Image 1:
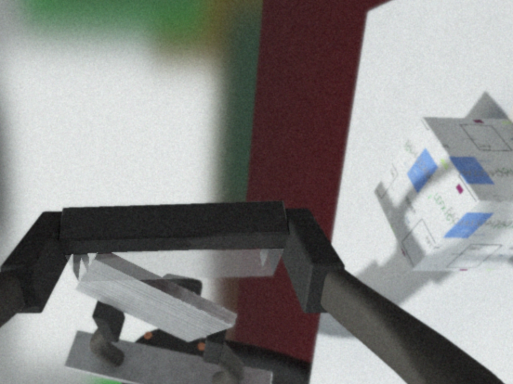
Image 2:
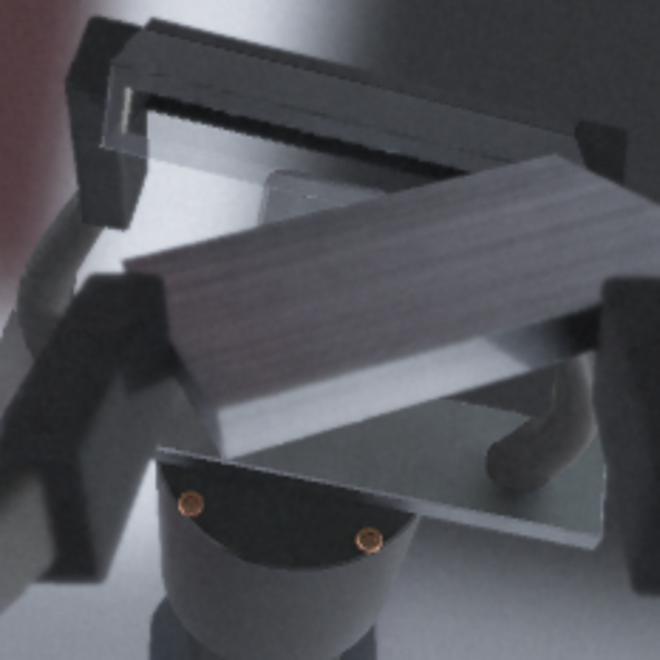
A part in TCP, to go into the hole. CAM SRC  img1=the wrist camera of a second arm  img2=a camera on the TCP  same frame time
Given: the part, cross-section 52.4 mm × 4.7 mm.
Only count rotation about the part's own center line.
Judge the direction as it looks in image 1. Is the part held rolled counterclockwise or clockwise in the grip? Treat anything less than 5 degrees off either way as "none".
Clockwise
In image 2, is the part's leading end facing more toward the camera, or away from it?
Away
